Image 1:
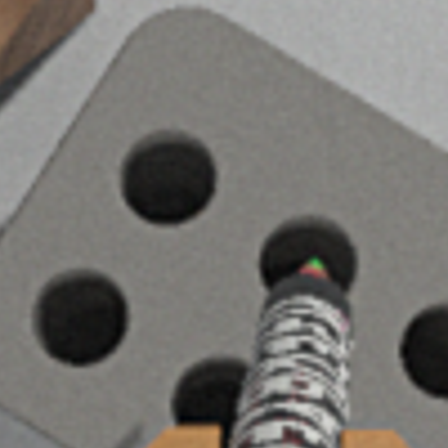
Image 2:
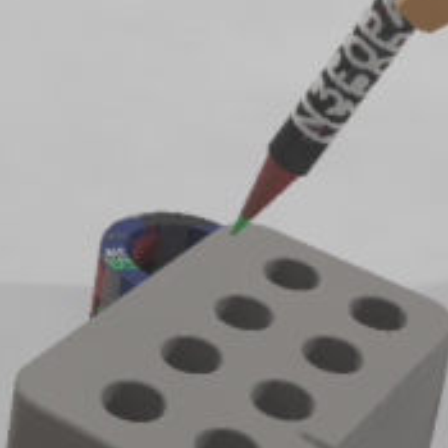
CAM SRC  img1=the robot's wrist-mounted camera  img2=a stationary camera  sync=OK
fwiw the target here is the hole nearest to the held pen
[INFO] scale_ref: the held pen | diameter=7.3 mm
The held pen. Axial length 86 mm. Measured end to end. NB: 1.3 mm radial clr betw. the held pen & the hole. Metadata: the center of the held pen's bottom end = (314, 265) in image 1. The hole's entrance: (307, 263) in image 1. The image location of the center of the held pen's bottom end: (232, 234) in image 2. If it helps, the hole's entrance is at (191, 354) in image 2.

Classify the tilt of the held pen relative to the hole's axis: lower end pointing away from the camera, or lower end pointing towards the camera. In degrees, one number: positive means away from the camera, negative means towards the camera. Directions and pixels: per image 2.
3
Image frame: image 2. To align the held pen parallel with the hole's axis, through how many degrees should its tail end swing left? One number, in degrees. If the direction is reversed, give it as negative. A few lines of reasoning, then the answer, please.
Lower end at (232, 234)
30 mm back along its center line: (339, 89)
If it were straight, that would be at (263, 55)
The difference has a component of 81.0 px right
At about 6.85 px/mm, that's 81.0 / 6.85 = 11.8 mm
Its tail end leans asin(11.8 / 30) = 23° that way, so its lower end points left
=> 23
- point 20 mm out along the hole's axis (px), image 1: (318, 234)
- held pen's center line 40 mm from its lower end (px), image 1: (291, 422)
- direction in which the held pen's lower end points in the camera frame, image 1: [0.06, -0.30, 0.95]
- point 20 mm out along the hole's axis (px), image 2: (210, 242)
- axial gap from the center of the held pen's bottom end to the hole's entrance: 22.3 mm
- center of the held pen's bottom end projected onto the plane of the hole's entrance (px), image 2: (211, 358)
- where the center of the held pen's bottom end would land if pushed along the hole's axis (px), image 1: (302, 294)
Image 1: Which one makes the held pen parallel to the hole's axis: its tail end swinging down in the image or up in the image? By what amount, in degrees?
up, 23°
